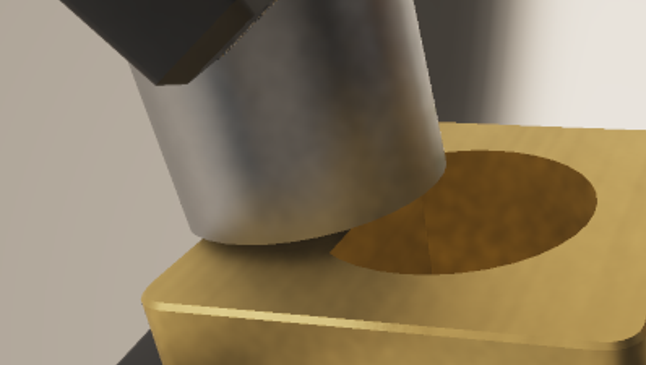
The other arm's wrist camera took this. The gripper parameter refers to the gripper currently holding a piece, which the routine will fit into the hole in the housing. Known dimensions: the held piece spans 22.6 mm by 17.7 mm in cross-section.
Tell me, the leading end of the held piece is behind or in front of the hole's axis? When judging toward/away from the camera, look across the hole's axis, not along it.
Behind

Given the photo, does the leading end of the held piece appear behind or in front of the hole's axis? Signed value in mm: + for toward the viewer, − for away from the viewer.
-6

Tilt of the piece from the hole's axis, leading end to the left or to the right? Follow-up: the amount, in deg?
Right, 4 degrees

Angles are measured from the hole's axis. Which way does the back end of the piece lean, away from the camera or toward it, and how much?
Away from the camera, 2 degrees.

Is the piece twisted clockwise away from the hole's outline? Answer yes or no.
Yes

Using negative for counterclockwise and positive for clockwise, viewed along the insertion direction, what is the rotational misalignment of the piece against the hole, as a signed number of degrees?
+3°
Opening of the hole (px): (454, 205)
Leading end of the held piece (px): (316, 184)

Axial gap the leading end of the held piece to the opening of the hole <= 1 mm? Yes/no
Yes
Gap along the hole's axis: 1 mm
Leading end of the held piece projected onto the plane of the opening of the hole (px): (318, 192)
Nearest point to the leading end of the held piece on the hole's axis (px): (453, 196)
